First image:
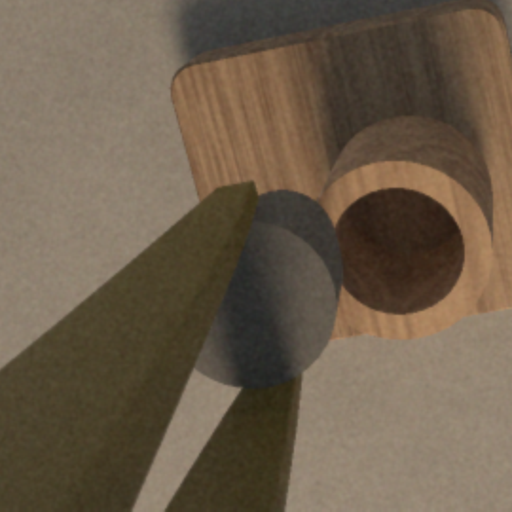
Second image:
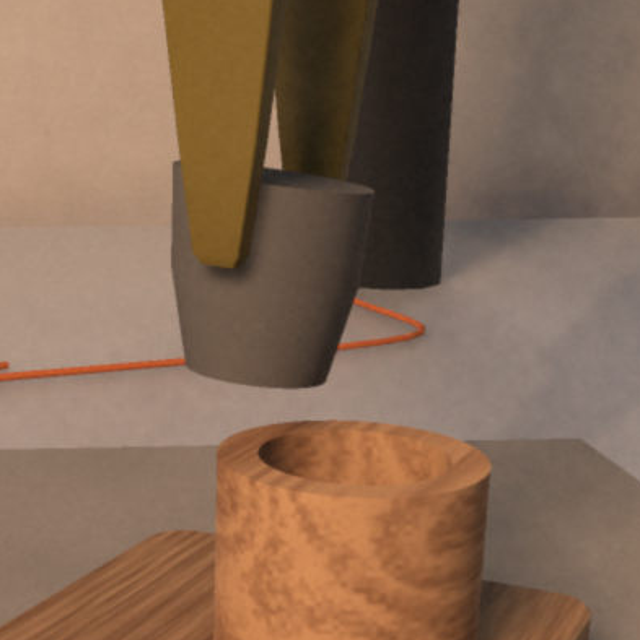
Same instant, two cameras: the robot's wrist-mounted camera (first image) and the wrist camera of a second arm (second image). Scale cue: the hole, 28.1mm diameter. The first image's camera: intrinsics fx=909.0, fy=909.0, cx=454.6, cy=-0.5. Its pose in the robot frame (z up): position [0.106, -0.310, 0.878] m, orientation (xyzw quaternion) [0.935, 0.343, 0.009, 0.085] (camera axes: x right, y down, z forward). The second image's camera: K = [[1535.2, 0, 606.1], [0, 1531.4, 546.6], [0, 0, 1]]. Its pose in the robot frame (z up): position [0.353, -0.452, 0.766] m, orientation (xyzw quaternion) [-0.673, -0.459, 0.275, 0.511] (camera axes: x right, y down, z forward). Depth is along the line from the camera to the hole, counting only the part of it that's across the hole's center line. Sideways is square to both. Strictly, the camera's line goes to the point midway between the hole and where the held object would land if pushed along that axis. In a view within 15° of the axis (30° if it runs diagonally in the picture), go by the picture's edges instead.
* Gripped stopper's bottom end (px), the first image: [283, 241]
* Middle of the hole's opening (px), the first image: [397, 251]
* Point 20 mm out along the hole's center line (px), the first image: [386, 299]
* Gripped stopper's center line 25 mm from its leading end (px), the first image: [255, 294]
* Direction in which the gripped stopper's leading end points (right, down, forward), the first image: [0.01, -0.10, 0.99]
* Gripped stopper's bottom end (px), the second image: [256, 372]
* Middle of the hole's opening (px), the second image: [355, 456]
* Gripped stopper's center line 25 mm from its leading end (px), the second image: [272, 207]
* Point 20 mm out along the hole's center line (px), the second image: [362, 321]
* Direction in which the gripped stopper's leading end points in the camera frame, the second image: [-0.16, 0.95, 0.28]
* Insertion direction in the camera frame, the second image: [-0.10, 0.94, 0.33]
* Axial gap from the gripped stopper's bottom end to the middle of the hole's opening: 7.7 mm
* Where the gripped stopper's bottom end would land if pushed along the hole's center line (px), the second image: [255, 420]
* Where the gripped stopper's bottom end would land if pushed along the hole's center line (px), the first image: [292, 225]
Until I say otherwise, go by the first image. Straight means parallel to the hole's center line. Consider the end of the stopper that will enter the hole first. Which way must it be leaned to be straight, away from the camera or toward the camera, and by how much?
Toward the camera, 4°
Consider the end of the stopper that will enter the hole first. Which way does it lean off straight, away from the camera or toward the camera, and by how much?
Away from the camera, 4°
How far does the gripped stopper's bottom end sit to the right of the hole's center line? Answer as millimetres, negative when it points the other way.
-22.4
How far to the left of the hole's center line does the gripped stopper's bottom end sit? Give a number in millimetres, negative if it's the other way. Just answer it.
22.4
